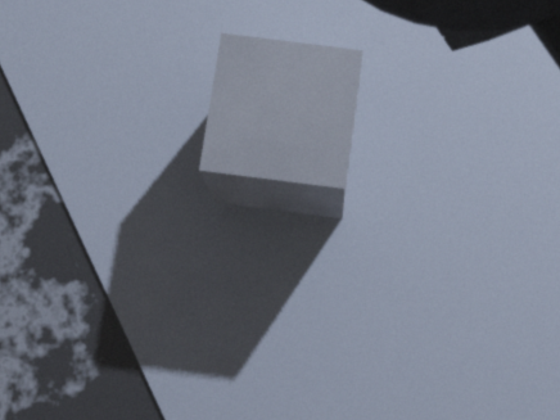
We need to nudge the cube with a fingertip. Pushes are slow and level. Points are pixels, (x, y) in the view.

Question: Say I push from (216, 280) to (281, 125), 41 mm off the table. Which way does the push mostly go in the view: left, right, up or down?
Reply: up

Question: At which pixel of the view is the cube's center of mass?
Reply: (285, 130)

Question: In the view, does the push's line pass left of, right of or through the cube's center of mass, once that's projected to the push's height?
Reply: Through it

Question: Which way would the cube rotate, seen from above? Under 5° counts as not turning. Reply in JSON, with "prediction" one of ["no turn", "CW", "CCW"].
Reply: {"prediction": "no turn"}
